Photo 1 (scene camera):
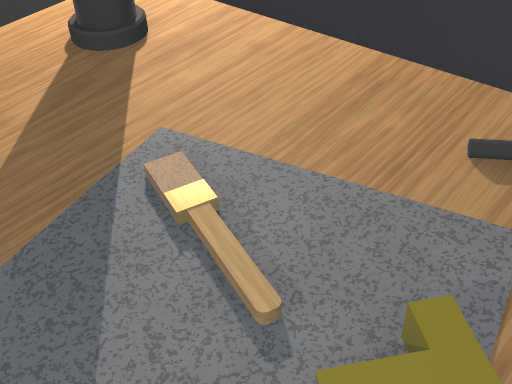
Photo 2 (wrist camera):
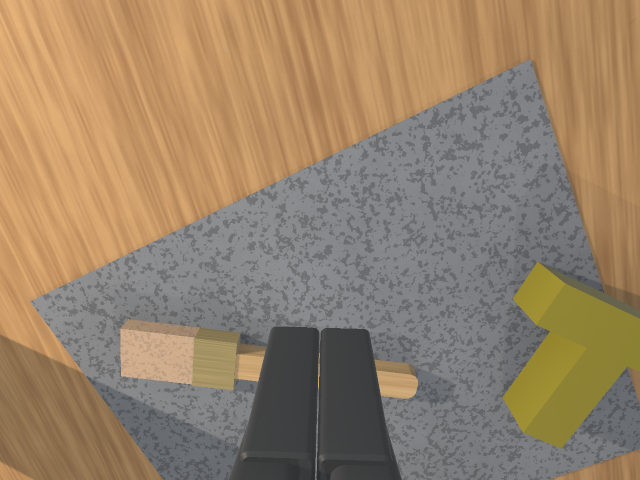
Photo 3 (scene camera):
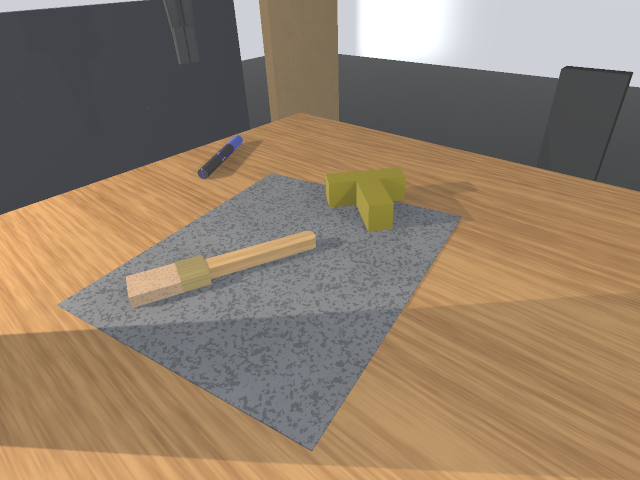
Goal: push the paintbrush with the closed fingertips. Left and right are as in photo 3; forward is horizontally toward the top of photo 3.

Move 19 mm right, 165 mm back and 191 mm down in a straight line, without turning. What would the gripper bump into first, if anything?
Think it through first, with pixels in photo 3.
Path of the gripper's tip: [189, 62] to [206, 318]
Height above the table: 171 mm to -20 mm
After 209 mm, a finger hits the paintbrush at [207, 267].
Answer: The paintbrush
